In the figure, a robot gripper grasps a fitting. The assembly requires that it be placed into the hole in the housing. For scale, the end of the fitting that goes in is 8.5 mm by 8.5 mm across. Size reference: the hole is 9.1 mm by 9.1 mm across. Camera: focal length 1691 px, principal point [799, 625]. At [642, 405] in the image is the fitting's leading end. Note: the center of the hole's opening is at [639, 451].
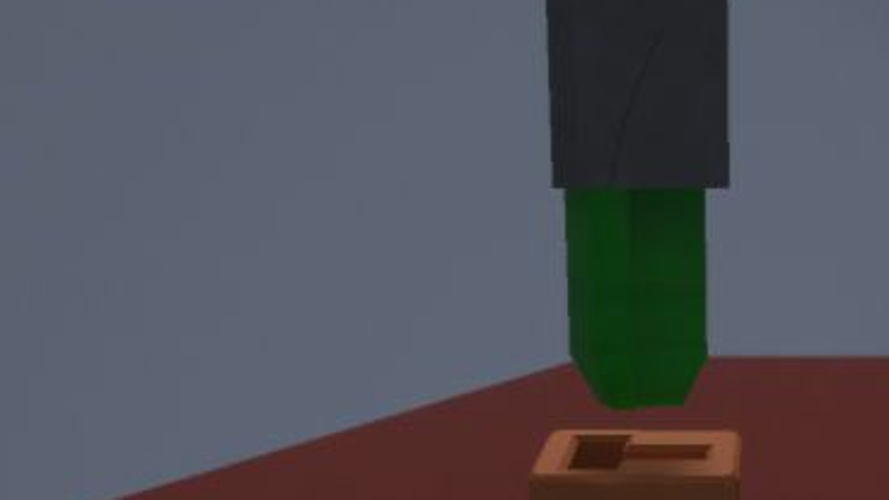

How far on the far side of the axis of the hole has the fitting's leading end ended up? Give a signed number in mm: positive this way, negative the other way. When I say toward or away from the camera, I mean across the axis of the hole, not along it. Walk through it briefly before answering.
Leading end at [642, 405], hole at [639, 451]
Gap along the axis ≈ 2.7 mm
Pushed straight in, it lands at [643, 444]
Its miss has a component of 7.5 px further from the camera
Scale that way ≈ 3.38 px/mm
Offset = 7.5 / 3.38 = 2.2 mm
So: 2.2
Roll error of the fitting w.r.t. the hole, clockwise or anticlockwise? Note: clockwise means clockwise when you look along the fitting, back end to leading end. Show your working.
Across its leading end, its midline runs from [605, 406] to [679, 403]
Matched to the hole, that would run from [604, 405] to [680, 405]
So it's rolled about 16° anticlockwise
So: Anticlockwise
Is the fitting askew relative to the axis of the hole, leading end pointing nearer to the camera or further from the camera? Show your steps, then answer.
If it were straight, the fitting would be seen about 78° from end-on
It's seen about 83° from end-on
Its back end leans 83 - 78 = 5° further from the camera, so its leading end points nearer to the camera
So: Nearer
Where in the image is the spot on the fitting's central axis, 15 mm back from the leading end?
[637, 180]
